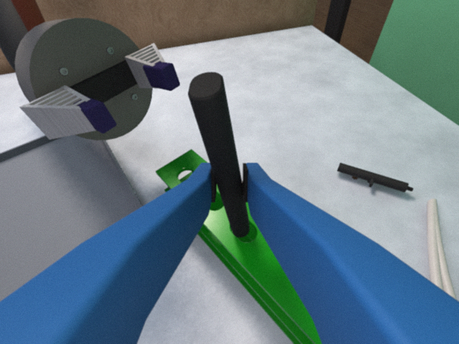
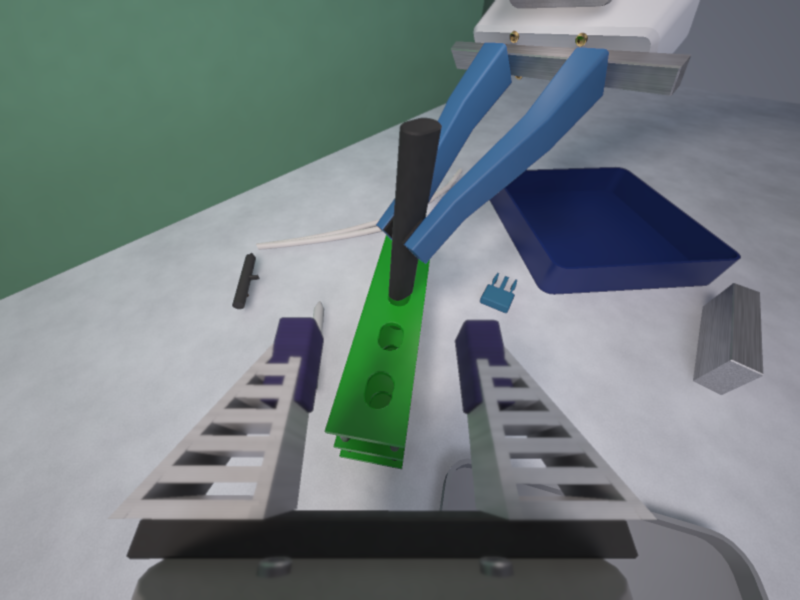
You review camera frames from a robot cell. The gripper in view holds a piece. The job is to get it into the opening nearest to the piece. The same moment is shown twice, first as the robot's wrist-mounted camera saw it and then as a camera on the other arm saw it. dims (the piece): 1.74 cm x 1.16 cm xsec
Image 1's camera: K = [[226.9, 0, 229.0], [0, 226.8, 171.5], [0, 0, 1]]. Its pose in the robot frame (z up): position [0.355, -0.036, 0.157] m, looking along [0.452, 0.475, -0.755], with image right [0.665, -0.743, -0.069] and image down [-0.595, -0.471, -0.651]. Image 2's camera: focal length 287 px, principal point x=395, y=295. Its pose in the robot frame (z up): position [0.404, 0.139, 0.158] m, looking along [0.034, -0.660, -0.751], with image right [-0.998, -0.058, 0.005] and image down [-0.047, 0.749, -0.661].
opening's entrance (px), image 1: x=243, y=229
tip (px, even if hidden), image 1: x=240, y=225
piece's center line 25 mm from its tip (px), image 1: x=235, y=205
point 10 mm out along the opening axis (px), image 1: x=243, y=221
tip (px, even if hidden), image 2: x=400, y=292
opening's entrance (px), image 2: x=399, y=294
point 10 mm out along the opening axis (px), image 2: x=399, y=283
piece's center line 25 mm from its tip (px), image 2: x=403, y=265
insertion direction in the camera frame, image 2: [-0.01, 0.66, 0.75]
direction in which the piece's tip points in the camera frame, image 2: [-0.06, 0.61, 0.79]
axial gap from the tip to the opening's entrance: 3.9 mm
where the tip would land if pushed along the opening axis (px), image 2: x=400, y=296
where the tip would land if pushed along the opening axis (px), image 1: x=240, y=228

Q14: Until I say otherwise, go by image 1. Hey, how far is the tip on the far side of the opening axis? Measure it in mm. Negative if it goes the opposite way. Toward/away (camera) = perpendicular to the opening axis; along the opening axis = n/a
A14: 0.6

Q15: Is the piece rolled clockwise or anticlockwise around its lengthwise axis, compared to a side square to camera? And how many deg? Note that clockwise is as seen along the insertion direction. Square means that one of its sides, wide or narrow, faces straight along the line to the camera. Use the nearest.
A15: 11° clockwise

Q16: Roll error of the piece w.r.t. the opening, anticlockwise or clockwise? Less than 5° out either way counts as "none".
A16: clockwise

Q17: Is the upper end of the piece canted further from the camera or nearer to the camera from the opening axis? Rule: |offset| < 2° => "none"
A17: none

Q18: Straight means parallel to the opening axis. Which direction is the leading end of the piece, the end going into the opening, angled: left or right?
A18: right

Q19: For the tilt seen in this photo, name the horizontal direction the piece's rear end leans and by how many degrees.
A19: Left, 5°

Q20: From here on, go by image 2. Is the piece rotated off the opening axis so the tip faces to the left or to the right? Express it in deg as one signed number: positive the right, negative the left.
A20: -3

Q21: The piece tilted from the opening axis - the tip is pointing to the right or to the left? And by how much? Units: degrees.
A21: 3° left
